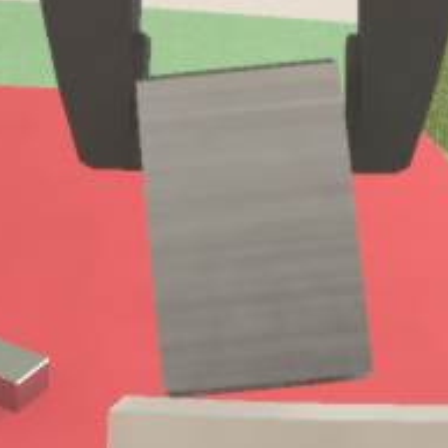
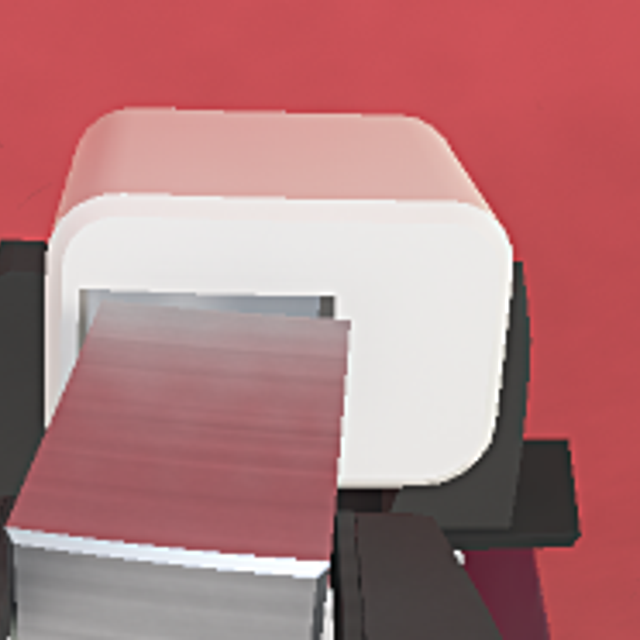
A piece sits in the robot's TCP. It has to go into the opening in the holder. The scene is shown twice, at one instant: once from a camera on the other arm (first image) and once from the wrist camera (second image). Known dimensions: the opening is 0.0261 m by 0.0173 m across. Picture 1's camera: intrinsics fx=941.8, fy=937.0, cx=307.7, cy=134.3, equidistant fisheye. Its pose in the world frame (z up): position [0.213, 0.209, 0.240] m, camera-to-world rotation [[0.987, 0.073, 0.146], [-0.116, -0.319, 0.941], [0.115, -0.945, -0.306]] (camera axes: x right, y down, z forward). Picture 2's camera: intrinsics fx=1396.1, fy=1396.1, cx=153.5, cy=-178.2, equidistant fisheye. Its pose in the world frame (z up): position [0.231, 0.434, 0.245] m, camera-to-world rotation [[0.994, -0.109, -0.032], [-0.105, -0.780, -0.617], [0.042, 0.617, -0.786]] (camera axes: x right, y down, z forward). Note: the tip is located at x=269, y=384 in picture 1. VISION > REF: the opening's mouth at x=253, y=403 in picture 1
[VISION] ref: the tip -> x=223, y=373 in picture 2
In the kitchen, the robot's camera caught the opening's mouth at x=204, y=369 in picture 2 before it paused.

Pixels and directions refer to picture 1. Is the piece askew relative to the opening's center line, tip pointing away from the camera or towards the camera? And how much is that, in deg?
7.3 degrees away
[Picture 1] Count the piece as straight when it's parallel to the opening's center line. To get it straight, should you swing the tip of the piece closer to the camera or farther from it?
closer
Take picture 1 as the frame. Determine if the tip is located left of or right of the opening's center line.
Right
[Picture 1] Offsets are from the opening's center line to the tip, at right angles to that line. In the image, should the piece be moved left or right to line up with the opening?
Left
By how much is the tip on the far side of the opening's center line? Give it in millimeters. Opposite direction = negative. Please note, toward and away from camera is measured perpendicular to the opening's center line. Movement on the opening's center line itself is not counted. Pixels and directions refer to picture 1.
0.8
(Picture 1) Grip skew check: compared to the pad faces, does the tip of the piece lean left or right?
Right
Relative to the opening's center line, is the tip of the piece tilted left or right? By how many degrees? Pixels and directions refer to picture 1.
7.9 degrees right
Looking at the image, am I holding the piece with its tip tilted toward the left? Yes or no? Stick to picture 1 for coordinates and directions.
No
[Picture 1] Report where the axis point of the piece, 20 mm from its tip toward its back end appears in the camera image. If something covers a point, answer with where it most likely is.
x=253, y=226
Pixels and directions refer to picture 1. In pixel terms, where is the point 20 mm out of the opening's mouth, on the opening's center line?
x=259, y=246
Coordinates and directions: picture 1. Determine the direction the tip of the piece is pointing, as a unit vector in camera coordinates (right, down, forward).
[0.11, 0.98, -0.17]
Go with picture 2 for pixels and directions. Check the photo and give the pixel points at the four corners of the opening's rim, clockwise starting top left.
x=78, y=288, x=336, y=296, x=324, y=444, x=76, y=437
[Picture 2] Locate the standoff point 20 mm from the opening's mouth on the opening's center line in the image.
x=205, y=461
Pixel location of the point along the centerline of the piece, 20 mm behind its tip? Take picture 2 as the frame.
x=196, y=489
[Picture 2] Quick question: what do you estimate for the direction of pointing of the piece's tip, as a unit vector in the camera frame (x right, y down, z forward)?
[0.16, -0.17, 0.97]
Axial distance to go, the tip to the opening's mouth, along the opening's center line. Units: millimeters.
2.5 mm
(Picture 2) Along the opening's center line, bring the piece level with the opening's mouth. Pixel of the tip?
x=223, y=363
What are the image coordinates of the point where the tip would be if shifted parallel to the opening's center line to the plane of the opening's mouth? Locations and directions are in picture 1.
x=269, y=404
